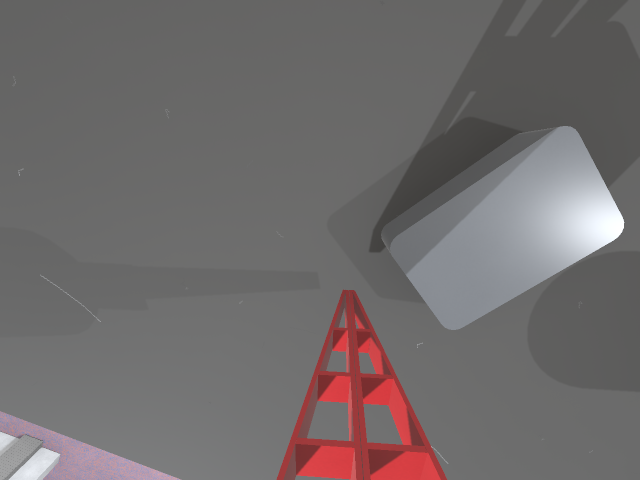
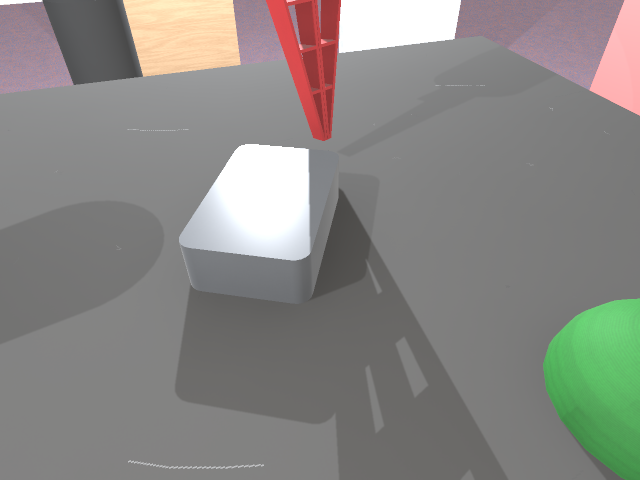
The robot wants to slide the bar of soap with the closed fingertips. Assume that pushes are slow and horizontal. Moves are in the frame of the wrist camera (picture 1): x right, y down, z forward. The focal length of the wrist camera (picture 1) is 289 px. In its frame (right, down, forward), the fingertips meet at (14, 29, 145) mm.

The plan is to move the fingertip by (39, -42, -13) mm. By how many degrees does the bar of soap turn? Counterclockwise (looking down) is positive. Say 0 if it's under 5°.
-22

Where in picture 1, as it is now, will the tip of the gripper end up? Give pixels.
(437, 211)

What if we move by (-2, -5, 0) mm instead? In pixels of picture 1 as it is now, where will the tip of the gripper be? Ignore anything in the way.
(345, 287)
